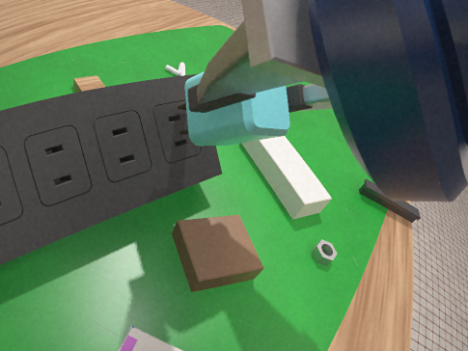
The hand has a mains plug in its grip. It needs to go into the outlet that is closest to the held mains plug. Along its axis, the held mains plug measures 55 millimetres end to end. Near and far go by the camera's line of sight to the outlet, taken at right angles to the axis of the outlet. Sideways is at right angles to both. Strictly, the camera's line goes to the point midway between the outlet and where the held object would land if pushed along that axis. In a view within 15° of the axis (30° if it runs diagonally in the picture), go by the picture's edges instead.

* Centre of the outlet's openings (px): (178, 130)
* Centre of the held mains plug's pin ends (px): (183, 120)
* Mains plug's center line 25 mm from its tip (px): (216, 110)
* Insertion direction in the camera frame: [-0.64, -0.05, 0.77]
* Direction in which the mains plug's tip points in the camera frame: [-0.62, -0.02, 0.79]
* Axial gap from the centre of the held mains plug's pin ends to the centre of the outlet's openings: 1 mm
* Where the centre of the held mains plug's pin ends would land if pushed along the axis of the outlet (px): (181, 121)
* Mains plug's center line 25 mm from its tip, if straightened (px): (217, 111)

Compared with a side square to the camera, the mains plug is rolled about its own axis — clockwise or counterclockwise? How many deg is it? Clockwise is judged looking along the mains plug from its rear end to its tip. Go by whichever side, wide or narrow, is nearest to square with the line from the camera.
17 deg clockwise

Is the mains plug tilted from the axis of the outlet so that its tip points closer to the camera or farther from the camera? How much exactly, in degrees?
1 deg farther

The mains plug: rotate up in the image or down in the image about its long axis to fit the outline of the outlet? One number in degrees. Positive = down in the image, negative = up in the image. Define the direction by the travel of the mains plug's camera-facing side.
13

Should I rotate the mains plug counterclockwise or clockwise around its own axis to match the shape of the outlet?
Counterclockwise

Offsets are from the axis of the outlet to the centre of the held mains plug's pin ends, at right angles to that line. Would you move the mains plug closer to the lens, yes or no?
Yes
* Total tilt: 2 deg
